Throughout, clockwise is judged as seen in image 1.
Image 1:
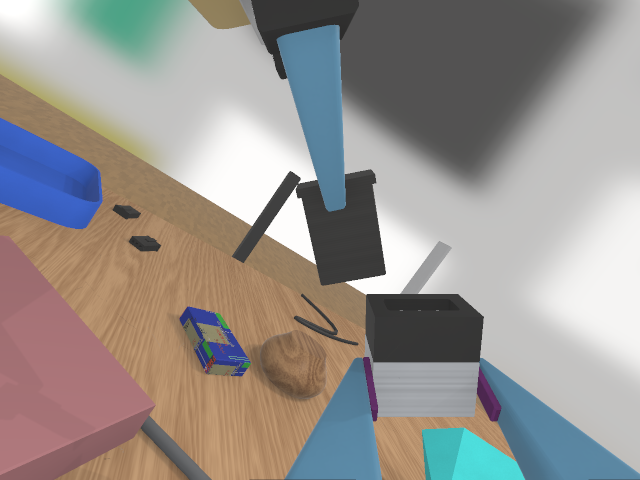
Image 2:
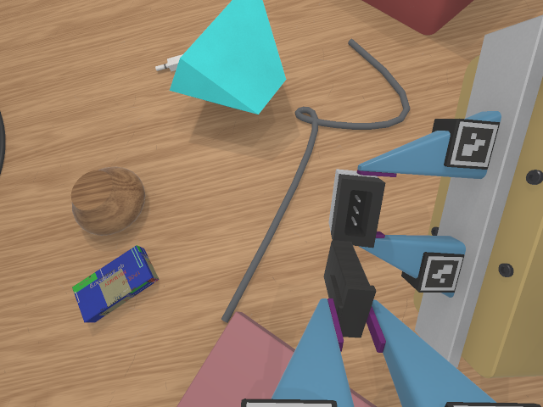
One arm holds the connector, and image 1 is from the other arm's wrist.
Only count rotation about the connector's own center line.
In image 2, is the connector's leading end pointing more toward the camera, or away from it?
Away
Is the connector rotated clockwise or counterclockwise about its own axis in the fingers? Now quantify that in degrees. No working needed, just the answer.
4 deg clockwise
